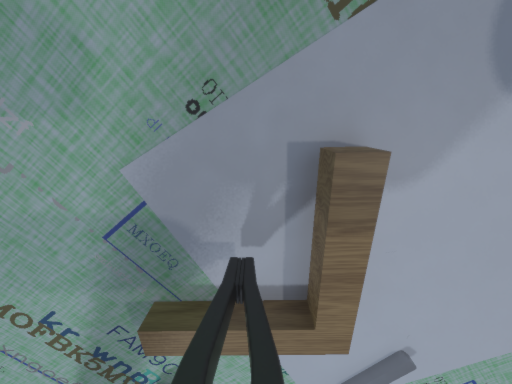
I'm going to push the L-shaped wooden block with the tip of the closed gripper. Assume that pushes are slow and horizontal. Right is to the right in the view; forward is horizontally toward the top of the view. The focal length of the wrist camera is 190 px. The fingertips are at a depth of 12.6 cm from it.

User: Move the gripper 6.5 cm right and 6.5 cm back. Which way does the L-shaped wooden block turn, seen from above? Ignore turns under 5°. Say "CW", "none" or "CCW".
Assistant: none

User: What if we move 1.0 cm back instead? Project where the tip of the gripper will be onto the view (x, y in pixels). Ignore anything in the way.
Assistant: (242, 277)

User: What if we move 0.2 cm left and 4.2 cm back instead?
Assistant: (241, 312)

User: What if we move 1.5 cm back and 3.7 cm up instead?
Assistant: (237, 341)

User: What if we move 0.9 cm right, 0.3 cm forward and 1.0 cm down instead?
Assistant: (255, 252)
